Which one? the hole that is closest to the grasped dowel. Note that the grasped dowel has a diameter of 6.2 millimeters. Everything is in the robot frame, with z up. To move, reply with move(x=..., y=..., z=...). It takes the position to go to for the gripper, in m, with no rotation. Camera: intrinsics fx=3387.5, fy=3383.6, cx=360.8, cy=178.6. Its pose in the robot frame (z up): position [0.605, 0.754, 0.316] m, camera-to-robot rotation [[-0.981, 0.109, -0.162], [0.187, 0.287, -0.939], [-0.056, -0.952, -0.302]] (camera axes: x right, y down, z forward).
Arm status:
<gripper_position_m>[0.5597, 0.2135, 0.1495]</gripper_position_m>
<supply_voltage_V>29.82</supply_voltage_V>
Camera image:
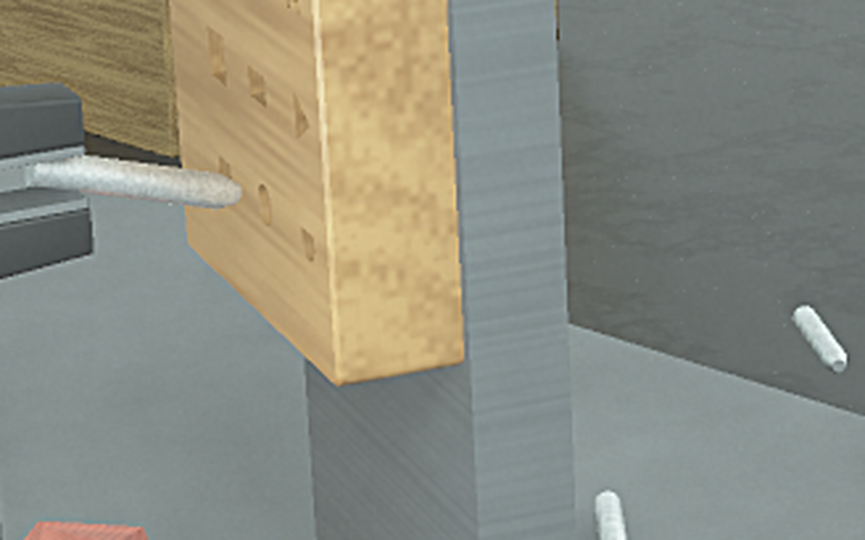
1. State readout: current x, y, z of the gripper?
[0.5597, 0.2135, 0.1495]
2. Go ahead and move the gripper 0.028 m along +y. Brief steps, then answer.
Now at [0.5597, 0.2135, 0.1495]
Move by [0.0000, 0.0280, 0.0000]
x: 0.5597 + 0.0000 = 0.5597
y: 0.2135 + 0.0280 = 0.2415
z: 0.1495 + 0.0000 = 0.1495
So: move(x=0.5597, y=0.2415, z=0.1495)
